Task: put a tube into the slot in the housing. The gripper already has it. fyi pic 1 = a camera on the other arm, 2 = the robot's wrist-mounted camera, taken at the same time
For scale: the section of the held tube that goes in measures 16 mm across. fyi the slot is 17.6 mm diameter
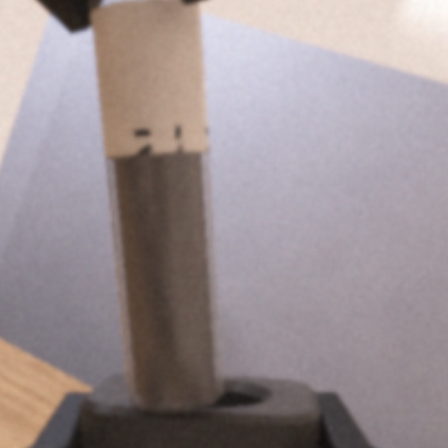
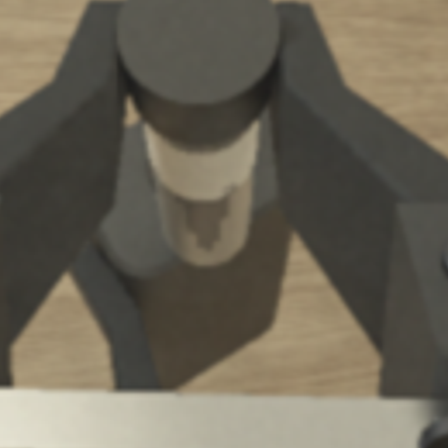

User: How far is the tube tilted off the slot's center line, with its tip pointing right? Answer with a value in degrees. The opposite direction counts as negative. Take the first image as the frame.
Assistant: 5
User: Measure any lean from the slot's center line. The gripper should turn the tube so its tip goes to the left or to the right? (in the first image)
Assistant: So the tip goes to the left.
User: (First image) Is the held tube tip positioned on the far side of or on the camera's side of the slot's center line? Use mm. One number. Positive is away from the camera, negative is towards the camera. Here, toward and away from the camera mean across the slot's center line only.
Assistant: -10.2
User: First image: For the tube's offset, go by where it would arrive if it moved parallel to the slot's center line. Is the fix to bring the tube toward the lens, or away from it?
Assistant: Away from the lens, 10.2 mm.
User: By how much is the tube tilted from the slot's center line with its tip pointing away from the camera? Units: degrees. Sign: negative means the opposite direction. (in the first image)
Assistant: 4
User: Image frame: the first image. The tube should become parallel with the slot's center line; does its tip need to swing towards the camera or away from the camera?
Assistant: Towards
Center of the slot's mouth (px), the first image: (216, 391)
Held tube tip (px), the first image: (176, 398)
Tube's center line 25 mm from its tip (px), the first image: (164, 251)
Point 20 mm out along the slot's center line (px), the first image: (219, 284)
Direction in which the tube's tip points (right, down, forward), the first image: [0.06, 0.96, 0.27]
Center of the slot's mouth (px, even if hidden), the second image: (200, 164)
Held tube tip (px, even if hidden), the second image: (205, 222)
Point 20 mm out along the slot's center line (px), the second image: (201, 114)
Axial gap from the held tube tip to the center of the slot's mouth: 1.3 mm
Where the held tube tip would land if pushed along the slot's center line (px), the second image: (205, 225)
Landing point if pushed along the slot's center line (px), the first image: (176, 405)
